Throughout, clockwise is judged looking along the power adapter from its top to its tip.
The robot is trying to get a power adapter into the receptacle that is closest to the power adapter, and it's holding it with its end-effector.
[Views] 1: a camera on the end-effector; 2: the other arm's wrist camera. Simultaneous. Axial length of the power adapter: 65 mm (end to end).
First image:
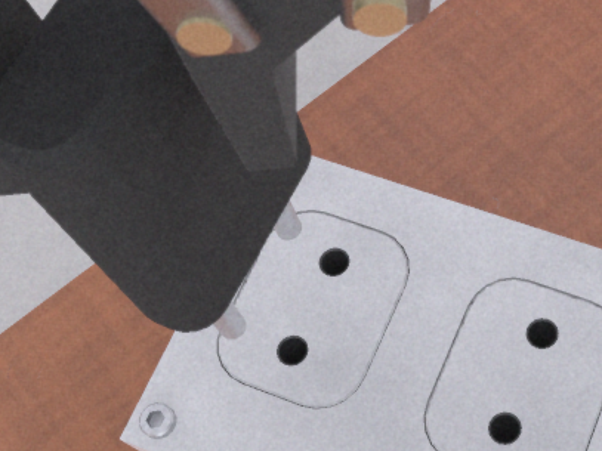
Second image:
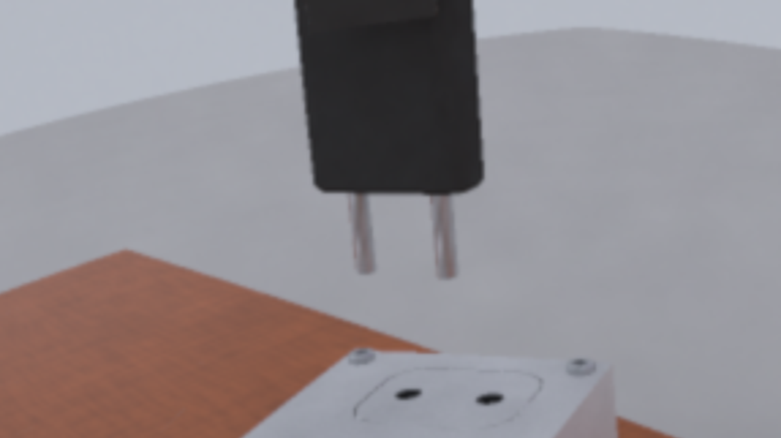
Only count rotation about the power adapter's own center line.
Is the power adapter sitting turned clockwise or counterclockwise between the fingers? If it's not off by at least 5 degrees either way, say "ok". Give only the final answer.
clockwise
